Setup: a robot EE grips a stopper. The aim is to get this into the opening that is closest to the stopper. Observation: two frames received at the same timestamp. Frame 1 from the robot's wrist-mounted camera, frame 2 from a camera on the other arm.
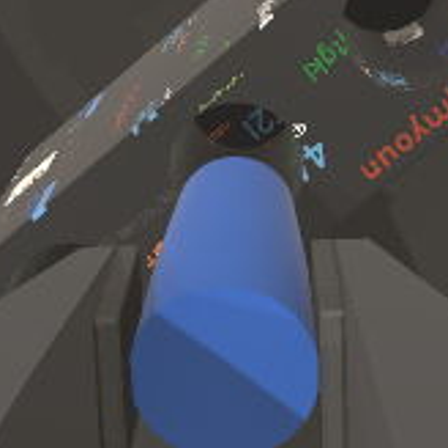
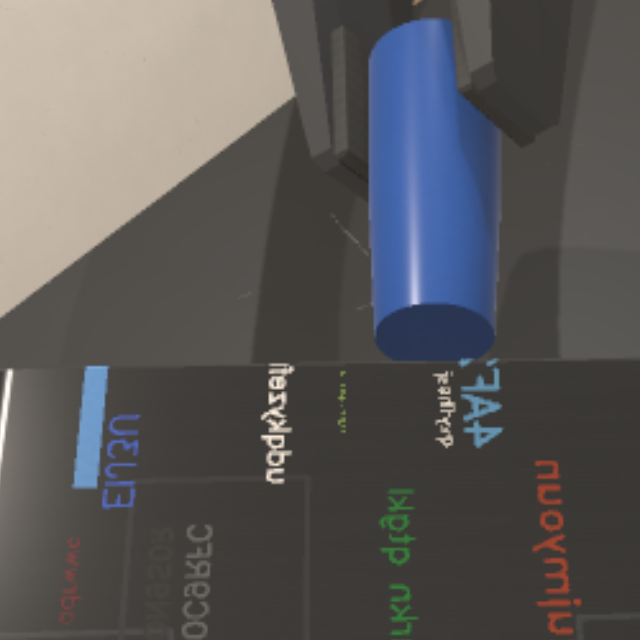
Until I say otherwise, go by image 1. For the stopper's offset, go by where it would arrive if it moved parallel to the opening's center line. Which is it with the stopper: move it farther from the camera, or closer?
Move it closer to the camera, 3 mm.
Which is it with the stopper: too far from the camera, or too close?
Too far from the camera, 3 mm.
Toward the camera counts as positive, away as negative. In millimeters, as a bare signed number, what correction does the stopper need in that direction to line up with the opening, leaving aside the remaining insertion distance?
3
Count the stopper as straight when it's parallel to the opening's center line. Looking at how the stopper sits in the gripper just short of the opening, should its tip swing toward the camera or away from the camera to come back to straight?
Its tip should swing 3° away from the camera.
